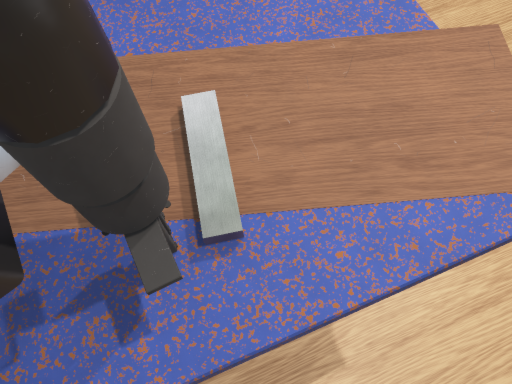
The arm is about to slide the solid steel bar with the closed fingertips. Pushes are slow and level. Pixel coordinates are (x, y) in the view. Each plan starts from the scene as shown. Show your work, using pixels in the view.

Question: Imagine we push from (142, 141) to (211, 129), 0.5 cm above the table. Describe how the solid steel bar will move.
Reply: Center of mass: (210, 162)
Looking along the push, its line passes 3.9 cm left of the center of mass.
Pushing on the left turns it clockwise.
Answer: It slides, and turns clockwise by about 25° (seen from above).

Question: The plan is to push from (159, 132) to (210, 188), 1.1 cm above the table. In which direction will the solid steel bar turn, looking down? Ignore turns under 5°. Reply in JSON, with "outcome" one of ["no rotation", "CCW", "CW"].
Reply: Center of mass: (210, 162)
Looking along the push, its line passes 1.7 cm right of the center of mass.
Pushing on the right turns it counterclockwise.
Answer: {"outcome": "CCW"}

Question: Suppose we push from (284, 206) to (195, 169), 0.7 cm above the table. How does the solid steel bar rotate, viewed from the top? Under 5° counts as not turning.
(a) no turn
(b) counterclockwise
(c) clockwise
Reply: Center of mass: (210, 162)
Looking along the push, its line passes 1.2 cm left of the center of mass.
Pushing on the left turns it clockwise.
Answer: c

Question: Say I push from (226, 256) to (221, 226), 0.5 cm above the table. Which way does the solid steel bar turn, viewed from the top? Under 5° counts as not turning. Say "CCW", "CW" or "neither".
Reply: Center of mass: (210, 162)
Looking along the push, its line passes 0.1 cm left of the center of mass.
That leaves almost no lever to turn it.
Answer: neither

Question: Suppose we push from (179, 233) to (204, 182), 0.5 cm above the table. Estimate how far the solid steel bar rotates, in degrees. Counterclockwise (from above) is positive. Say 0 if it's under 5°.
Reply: Center of mass: (210, 162)
Looking along the push, its line passes 0.2 cm right of the center of mass.
The fingertip meets that side 57° from head-on, so it slides along it, and the force ends up right of the center of mass.
That turns it counterclockwise.
Answer: 14
